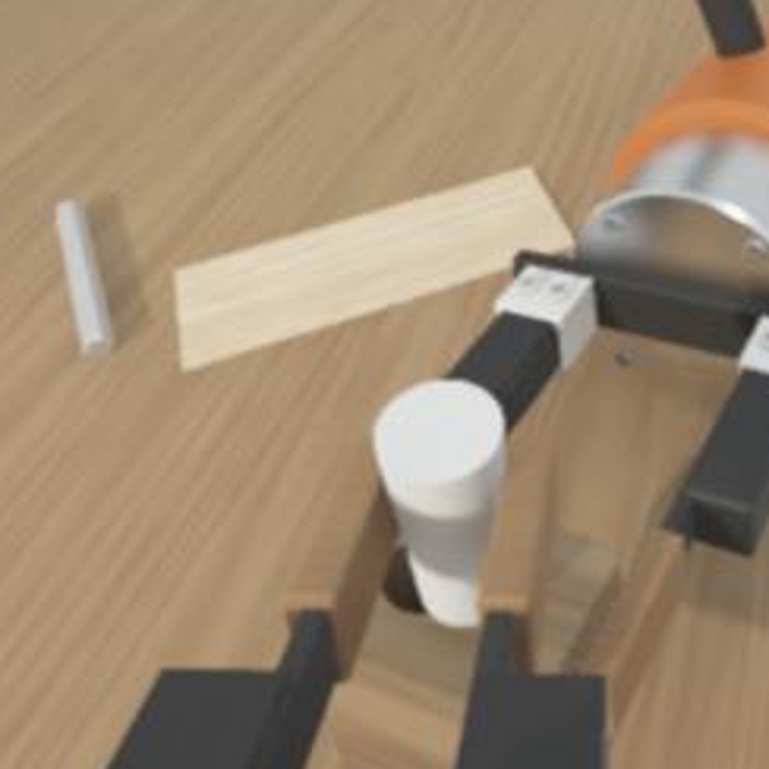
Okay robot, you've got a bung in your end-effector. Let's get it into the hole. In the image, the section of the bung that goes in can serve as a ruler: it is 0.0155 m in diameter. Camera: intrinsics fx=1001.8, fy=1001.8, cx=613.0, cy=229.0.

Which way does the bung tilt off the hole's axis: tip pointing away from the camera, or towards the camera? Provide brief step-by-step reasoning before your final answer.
If it were straight, the bung would be seen about 41° from end-on
It's seen about 31° from end-on
Its rear end leans 41 - 31 = 10° towards the camera, so its tip points away from the camera
So: Away

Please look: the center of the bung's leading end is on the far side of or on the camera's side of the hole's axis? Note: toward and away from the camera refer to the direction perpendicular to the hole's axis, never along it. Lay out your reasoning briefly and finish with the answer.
Tip at (469, 580), hole at (431, 571)
Gap along the axis ≈ 4.6 mm
Pushed straight in, it lands at (472, 600)
Its miss has a component of 38.9 px towards the camera
Scale that way ≈ 4.99 px/mm
Offset = 38.9 / 4.99 = 7.8 mm
So: Camera's side

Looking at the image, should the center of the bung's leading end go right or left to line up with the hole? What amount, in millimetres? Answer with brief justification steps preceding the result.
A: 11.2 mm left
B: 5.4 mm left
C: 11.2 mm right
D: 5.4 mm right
Tip at (469, 580), hole at (431, 571)
Gap along the axis ≈ 4.6 mm
Pushed straight in, it lands at (472, 600)
Its miss has a component of 35.4 px right
Scale that way ≈ 6.52 px/mm
Offset = 35.4 / 6.52 = 5.4 mm
So: B

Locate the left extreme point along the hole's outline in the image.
(379, 584)

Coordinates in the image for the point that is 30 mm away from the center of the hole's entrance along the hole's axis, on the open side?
(401, 429)

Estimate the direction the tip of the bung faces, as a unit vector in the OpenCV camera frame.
[0.01, 0.76, 0.65]

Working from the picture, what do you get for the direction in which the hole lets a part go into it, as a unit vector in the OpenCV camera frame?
[0.05, 0.86, 0.51]

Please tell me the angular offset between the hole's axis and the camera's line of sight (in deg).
42

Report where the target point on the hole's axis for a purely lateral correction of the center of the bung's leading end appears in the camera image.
(427, 551)

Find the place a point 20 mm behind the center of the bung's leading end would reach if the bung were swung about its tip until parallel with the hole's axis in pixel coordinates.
(452, 484)
